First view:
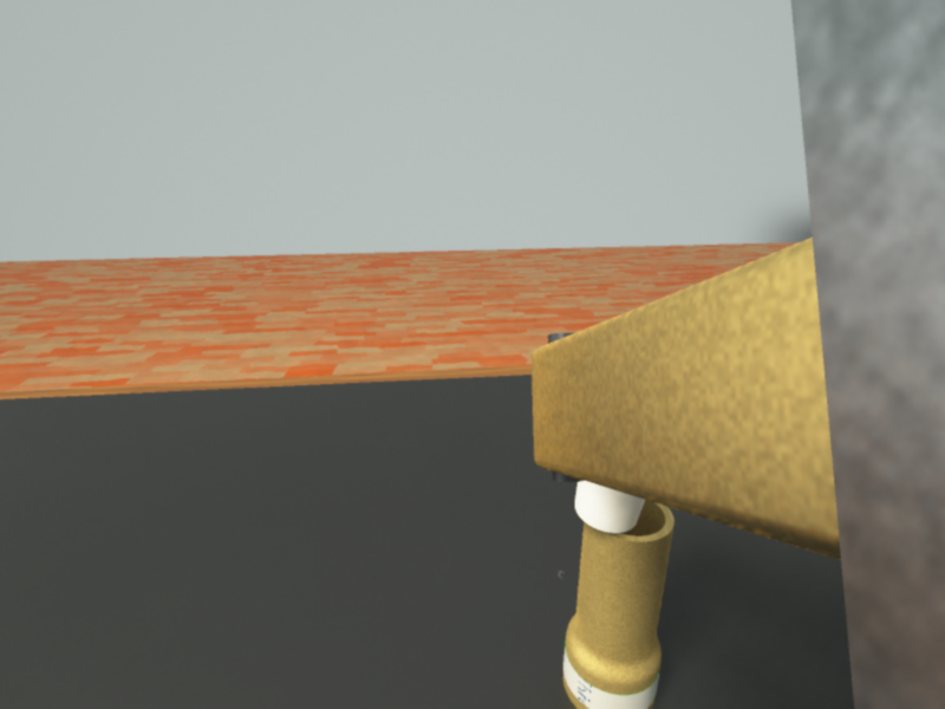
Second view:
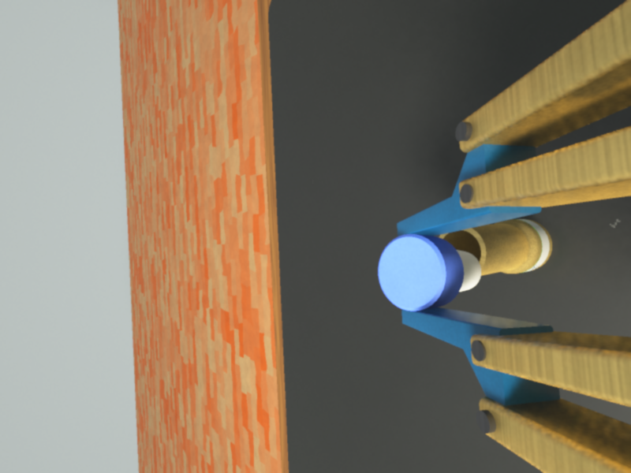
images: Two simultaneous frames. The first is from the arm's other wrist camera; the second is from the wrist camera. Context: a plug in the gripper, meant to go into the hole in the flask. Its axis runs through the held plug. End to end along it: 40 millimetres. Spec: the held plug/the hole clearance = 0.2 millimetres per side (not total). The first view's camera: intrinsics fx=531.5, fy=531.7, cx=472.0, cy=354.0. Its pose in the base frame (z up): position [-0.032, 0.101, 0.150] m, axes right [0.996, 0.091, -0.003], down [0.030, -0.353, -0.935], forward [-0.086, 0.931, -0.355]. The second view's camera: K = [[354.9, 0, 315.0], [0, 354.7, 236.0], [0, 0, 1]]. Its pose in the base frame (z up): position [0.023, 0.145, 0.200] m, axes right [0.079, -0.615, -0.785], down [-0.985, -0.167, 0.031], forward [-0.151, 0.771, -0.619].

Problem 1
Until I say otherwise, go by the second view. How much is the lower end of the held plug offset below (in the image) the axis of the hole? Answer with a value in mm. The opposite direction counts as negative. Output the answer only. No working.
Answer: 8

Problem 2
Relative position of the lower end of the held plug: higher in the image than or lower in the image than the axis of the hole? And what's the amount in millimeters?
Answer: 8 mm lower

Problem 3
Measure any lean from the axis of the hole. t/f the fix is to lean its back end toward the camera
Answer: false

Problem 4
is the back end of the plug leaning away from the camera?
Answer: no

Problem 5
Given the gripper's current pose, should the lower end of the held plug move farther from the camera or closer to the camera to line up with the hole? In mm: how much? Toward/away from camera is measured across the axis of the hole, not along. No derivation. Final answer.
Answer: 1 mm farther

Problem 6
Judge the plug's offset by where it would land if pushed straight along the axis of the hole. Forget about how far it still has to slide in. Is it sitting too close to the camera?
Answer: Yes

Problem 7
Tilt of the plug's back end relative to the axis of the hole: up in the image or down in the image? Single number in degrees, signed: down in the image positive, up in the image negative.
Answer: -4

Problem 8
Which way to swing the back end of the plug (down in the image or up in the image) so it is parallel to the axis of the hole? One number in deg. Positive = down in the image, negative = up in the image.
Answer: 4
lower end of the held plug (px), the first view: (605, 510)
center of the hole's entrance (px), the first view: (628, 512)
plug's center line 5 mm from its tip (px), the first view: (609, 494)
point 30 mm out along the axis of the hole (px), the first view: (641, 411)
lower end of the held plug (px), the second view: (461, 270)
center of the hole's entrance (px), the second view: (459, 252)
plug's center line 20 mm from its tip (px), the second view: (437, 271)
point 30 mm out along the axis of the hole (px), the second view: (415, 256)
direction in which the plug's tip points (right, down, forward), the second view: [0.72, 0.05, 0.69]
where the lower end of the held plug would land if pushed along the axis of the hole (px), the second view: (465, 269)
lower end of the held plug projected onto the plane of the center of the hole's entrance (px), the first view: (604, 520)
